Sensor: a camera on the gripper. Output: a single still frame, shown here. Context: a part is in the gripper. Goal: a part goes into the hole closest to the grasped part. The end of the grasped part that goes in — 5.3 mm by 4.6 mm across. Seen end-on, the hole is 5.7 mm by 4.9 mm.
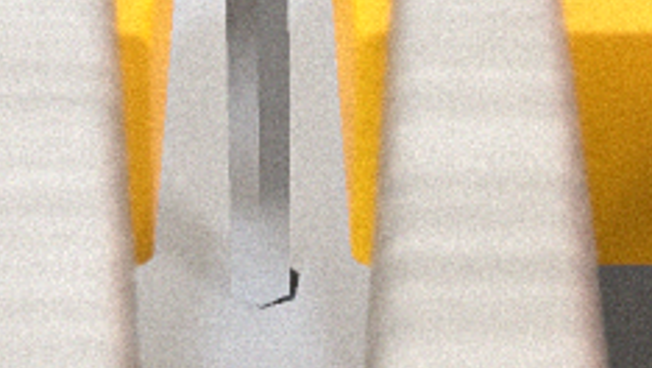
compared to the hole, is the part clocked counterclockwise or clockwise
counterclockwise

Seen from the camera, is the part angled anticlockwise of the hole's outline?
Yes

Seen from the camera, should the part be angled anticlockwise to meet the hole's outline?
No
